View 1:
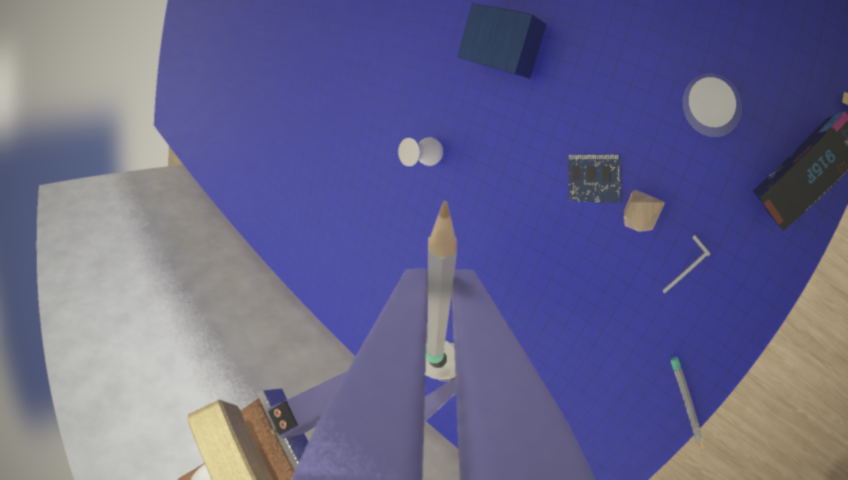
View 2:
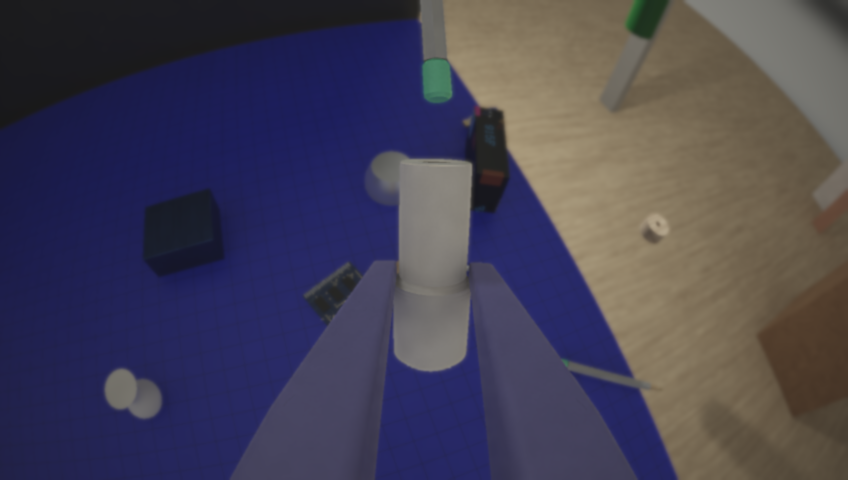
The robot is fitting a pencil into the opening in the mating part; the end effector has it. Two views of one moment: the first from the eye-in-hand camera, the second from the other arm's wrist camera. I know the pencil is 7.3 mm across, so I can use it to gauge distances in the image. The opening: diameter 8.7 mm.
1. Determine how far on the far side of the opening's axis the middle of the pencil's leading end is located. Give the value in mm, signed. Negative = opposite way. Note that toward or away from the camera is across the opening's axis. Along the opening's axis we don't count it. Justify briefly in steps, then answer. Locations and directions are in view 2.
Leading end at (438, 99), opening at (436, 161)
Gap along the axis ≈ 16.2 mm
Pushed straight in, it lands at (436, 161)
Its miss has a component of 0.4 px away from the camera
Scale that way ≈ 0.31 px/mm
Offset = 0.4 / 0.31 = 1.3 mm
Final answer: +1.3

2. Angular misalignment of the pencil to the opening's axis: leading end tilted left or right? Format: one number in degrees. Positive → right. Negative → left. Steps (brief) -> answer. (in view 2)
Leading end at (438, 99)
20 mm back along its center line: (433, 33)
If it were straight, that would be at (440, 26)
The difference has a component of 6.3 px left
At about 3.76 px/mm, that's 6.3 / 3.76 = 1.7 mm
Its tail end leans asin(1.7 / 20) = 5° that way, so its leading end points right
Final answer: +5

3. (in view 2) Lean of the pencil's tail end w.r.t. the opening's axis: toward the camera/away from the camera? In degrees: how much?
away, 15 degrees

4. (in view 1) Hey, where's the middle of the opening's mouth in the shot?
(437, 358)

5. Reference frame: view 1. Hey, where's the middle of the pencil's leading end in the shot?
(434, 355)

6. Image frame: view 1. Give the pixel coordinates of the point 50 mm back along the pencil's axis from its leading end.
(437, 314)

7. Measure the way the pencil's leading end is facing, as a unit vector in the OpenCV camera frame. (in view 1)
[0.01, 0.52, 0.85]

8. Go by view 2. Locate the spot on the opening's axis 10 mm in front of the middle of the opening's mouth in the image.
(437, 123)

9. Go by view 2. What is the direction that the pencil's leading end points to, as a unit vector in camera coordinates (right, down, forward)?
[0.05, 1.00, 0.02]

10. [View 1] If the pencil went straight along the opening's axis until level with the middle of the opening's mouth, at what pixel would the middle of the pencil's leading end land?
(440, 357)
